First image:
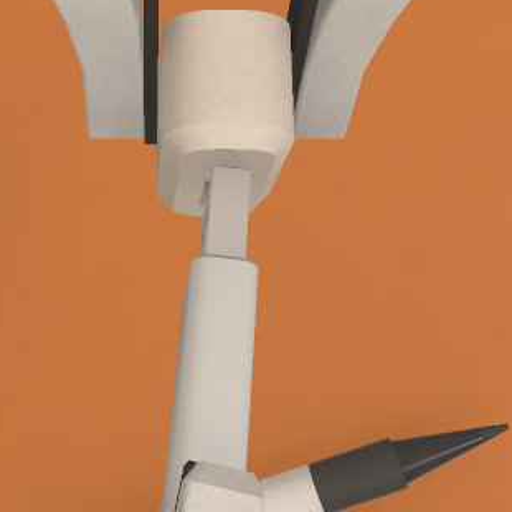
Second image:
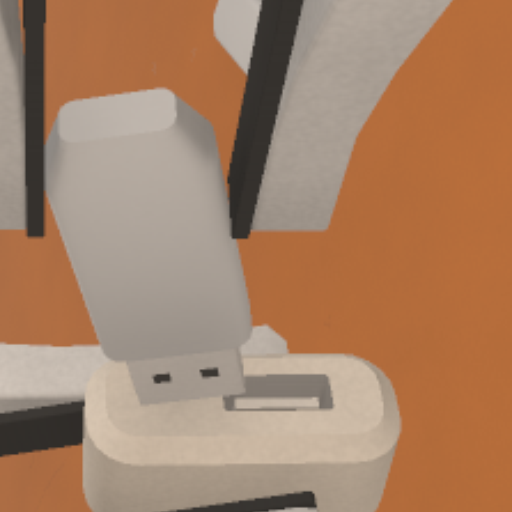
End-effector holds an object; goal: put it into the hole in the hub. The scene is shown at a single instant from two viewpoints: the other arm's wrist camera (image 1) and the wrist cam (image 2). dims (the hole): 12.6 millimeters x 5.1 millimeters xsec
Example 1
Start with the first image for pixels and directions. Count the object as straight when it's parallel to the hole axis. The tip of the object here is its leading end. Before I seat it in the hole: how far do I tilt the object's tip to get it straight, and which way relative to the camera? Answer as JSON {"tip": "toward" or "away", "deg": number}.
{"tip": "toward", "deg": 13}
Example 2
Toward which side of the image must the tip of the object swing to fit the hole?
Left
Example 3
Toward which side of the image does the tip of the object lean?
Right
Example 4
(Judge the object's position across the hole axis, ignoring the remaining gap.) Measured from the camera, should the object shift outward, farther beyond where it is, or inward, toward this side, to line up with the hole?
Outward
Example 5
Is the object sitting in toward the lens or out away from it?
in
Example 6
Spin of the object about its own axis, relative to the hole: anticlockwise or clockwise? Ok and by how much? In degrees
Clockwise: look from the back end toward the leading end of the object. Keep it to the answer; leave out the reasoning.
Clockwise, 1°
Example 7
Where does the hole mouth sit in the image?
(220, 194)
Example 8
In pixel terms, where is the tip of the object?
(226, 190)
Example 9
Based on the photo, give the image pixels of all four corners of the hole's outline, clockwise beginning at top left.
(204, 180), (245, 181), (235, 206), (198, 205)
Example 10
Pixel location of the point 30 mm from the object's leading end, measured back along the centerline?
(206, 440)
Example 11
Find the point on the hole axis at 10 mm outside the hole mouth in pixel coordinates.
(222, 271)
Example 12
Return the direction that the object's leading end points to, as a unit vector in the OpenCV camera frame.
[0.11, -0.85, 0.52]
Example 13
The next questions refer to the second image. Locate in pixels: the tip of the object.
(191, 383)
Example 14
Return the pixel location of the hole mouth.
(276, 392)
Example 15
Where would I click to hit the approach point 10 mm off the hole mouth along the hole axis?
(286, 338)
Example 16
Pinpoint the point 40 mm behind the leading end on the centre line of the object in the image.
(132, 172)
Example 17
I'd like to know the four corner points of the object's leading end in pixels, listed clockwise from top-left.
(138, 372), (242, 360), (245, 394), (140, 406)
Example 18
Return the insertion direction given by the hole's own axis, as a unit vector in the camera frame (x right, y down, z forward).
[-0.01, 0.70, 0.72]
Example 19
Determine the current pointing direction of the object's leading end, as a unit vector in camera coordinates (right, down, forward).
[0.20, 0.60, 0.78]
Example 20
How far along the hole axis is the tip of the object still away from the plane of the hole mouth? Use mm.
2.1 mm
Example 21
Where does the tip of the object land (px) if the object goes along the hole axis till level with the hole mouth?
(190, 394)
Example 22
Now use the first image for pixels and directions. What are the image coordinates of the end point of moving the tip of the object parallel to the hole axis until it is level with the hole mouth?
(226, 172)
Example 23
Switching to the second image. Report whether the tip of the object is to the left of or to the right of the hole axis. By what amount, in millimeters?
Left, 9.7 mm
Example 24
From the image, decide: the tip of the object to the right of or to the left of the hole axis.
Left
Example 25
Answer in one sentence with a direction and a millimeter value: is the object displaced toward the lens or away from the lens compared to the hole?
It is displaced 2.3 mm toward the lens.
